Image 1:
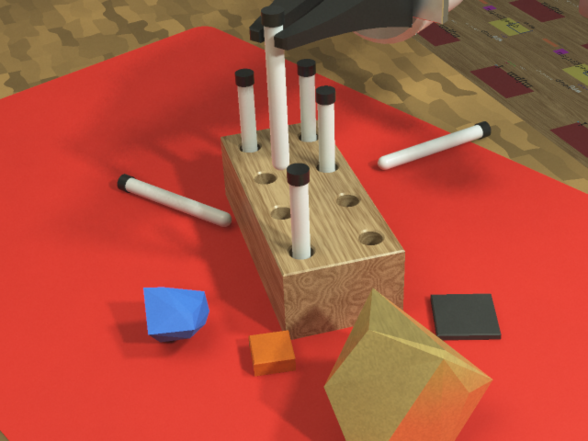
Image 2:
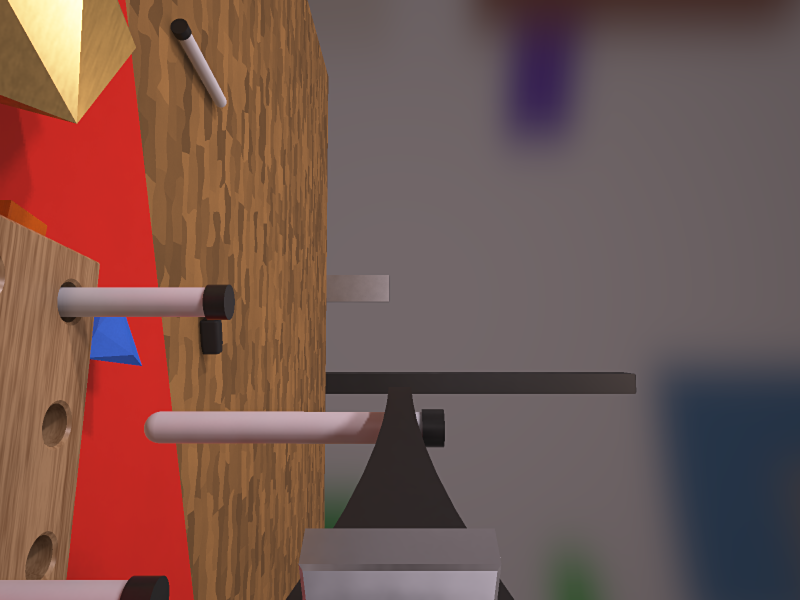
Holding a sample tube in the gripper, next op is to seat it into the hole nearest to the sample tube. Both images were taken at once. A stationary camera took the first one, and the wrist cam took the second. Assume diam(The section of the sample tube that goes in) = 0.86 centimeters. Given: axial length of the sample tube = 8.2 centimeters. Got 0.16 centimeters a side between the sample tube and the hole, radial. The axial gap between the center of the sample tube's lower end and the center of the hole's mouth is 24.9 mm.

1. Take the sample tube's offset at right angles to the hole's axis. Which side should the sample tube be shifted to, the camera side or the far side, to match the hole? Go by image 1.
The camera side, 0.8 mm.

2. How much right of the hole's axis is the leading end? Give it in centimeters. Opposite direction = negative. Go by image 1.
+0.07
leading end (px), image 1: (281, 169)
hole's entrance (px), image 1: (282, 212)
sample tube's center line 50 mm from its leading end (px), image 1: (276, 76)
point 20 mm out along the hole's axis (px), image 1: (280, 178)
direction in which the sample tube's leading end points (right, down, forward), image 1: [0.05, 0.82, 0.57]
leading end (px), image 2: (145, 427)
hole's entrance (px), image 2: (57, 425)
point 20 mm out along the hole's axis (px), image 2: (129, 425)
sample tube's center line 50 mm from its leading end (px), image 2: (326, 427)
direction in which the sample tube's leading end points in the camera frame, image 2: [-1.00, 0.00, 0.00]
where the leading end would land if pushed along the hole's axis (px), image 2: (55, 427)
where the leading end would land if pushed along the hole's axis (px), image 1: (283, 211)
